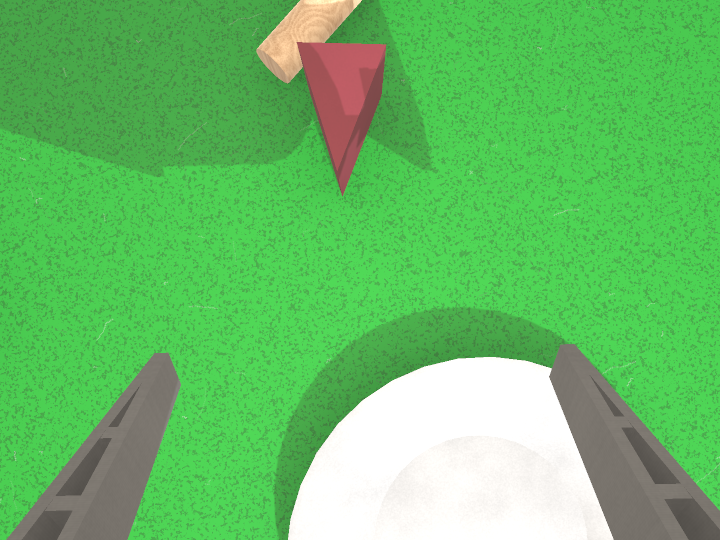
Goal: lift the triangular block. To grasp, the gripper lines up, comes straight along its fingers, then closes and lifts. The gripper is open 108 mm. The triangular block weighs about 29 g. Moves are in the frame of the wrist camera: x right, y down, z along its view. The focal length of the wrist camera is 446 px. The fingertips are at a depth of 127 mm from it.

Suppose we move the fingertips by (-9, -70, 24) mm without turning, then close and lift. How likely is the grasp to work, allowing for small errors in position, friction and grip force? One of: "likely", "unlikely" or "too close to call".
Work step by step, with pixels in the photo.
Open fingertips: (178, 147) and (497, 139)
Their height above the table: 50 mm
Way in: clear.
Between the pads: nothing. They close 6 mm short of it.
Answer: unlikely
